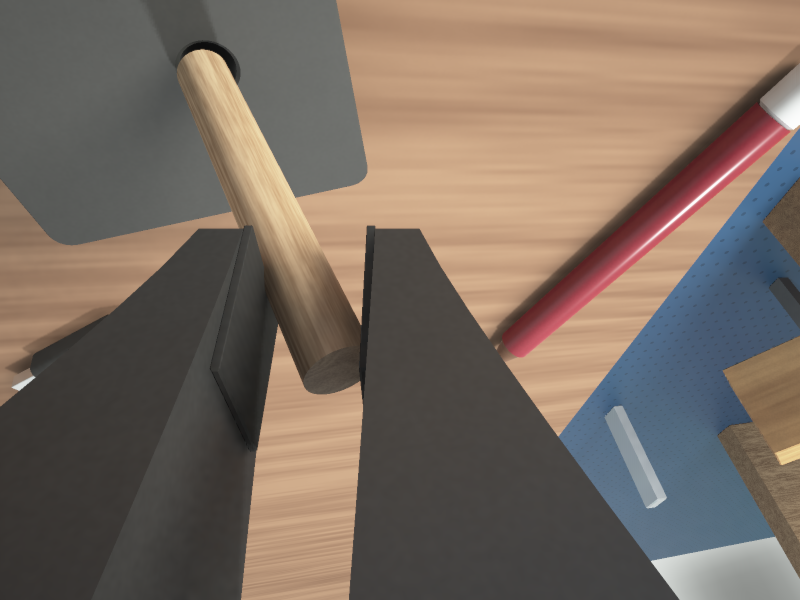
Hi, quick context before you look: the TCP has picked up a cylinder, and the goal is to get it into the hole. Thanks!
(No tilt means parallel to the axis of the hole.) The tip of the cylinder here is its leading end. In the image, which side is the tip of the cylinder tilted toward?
Left

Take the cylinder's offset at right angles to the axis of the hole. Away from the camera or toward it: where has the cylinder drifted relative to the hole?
Toward it

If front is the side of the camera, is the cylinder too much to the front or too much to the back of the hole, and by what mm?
Too much to the front, 1.2 mm.

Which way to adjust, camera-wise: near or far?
Far.

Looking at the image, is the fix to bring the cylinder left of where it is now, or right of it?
The fix is to bring it right.
